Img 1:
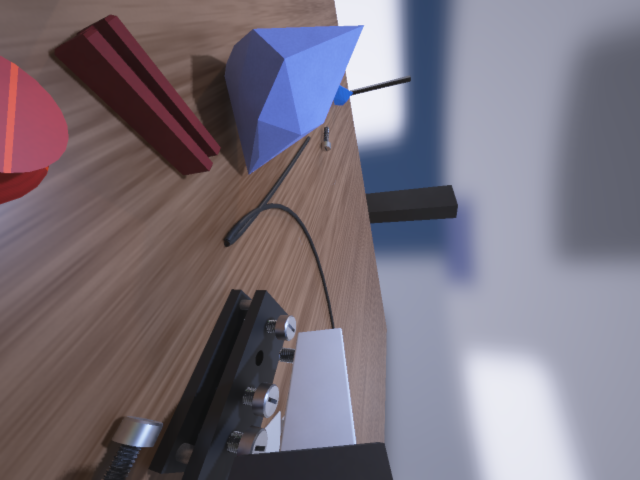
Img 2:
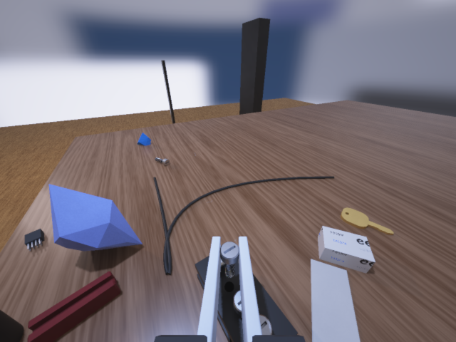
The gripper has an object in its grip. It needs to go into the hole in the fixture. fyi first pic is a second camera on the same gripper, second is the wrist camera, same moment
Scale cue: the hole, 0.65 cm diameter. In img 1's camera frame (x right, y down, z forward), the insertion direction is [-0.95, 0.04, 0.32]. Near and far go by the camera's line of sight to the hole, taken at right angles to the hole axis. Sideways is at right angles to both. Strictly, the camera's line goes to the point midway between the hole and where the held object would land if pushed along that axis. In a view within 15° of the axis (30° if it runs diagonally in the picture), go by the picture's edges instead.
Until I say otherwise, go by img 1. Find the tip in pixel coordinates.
[281, 354]
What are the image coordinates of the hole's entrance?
[259, 358]
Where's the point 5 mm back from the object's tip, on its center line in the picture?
[291, 355]
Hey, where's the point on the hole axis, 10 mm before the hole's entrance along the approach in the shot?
[279, 360]
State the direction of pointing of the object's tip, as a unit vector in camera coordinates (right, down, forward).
[-0.95, 0.04, 0.32]
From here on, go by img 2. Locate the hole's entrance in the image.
[229, 286]
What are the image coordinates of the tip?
[229, 273]
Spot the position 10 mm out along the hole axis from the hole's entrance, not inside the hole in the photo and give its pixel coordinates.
[229, 279]
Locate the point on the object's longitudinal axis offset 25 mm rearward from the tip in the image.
[229, 250]
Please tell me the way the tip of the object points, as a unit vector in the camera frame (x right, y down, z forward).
[0.00, 0.84, 0.54]
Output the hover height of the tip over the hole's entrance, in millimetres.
9 mm
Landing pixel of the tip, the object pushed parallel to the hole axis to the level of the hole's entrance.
[229, 280]
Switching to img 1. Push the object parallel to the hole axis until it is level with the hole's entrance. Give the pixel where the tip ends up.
[264, 352]
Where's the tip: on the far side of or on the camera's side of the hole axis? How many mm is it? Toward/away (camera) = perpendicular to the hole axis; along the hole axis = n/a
Far side, 3 mm
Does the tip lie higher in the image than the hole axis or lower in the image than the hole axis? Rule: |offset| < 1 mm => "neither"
Higher
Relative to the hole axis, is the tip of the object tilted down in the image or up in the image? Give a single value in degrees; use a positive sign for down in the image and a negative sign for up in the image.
0
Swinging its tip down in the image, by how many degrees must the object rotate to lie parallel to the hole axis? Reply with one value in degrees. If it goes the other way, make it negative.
0
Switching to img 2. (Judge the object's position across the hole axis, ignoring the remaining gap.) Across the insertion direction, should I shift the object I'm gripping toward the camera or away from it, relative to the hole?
I should shift it toward the camera.
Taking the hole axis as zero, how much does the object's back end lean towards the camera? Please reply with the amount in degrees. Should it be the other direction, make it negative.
0
